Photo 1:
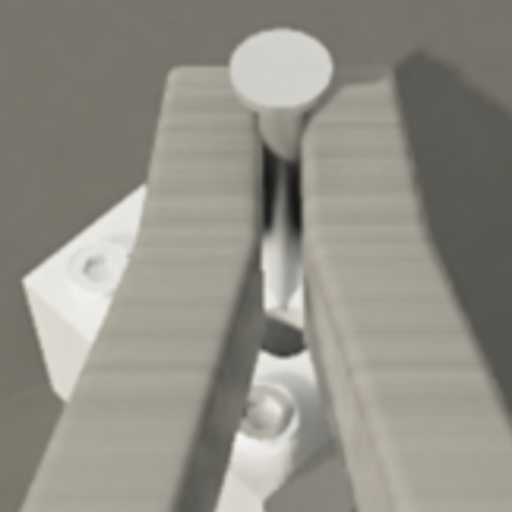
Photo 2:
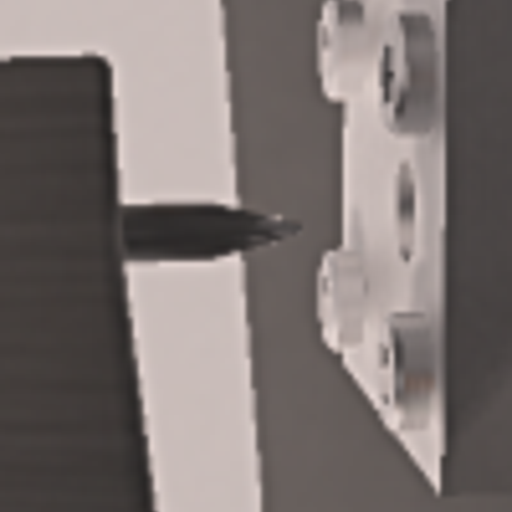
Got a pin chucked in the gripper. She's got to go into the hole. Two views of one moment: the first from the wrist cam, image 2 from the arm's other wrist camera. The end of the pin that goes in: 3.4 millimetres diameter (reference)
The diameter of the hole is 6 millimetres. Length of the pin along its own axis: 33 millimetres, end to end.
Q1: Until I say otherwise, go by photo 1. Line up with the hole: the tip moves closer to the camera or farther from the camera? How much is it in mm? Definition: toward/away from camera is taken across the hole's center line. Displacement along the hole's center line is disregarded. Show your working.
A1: Photo 1: tip at [284, 308], hole at [284, 331]
Photo 2: tip at [300, 228], hole at [405, 210]
Let g be the gap along the axis, d the offset away from photo 1's camera, and s the offset to the right in photo 1
s ≈ 0.1 mm
In photo 1 it looks 2.1 mm out along the axis: 0.51 g + 0.86 d = 2.1
In photo 2 it looks 5.8 mm out along the axis: 0.98 g + 0.11 d - 0.14 s = 5.8
Solving: g = 6.1 mm, d = -1.2 mm
Answer: 1.2 mm farther
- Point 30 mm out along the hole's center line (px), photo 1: [281, 135]
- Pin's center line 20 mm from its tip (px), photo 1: [282, 176]
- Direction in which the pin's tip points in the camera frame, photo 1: [0.03, 0.57, 0.82]
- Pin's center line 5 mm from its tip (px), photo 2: [212, 231]
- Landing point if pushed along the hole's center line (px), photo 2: [408, 225]
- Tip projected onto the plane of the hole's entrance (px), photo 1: [284, 342]

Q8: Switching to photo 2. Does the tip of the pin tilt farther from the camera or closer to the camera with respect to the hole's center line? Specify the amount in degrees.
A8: 0°
